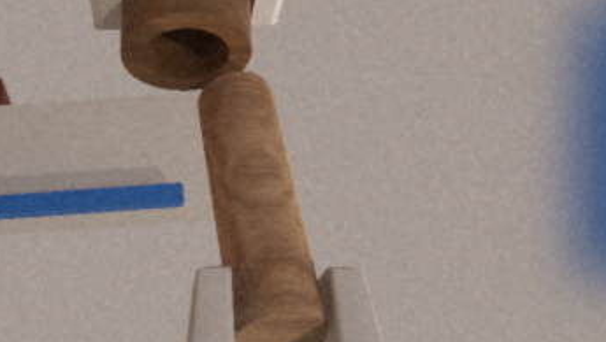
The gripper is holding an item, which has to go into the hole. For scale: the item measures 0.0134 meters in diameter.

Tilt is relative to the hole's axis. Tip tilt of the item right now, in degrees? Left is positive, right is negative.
+6°
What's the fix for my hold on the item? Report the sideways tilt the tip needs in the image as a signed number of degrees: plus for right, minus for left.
6°
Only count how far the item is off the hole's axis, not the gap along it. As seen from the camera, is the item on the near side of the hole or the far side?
far
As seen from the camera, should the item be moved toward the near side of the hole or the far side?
near
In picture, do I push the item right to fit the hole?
No
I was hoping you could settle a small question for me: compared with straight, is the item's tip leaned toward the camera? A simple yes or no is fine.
No
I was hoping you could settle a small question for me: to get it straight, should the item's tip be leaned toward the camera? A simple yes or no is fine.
Yes
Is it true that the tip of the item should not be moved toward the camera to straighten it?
No
